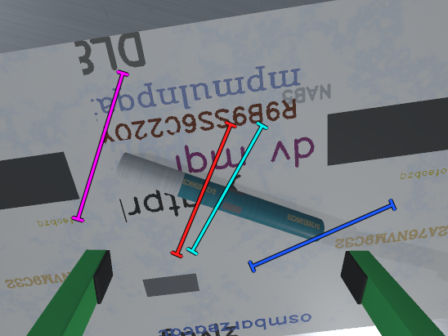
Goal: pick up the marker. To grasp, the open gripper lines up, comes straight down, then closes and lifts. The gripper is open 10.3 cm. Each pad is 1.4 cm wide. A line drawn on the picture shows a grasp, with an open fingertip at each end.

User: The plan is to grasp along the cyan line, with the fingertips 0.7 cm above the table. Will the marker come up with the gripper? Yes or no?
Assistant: Yes
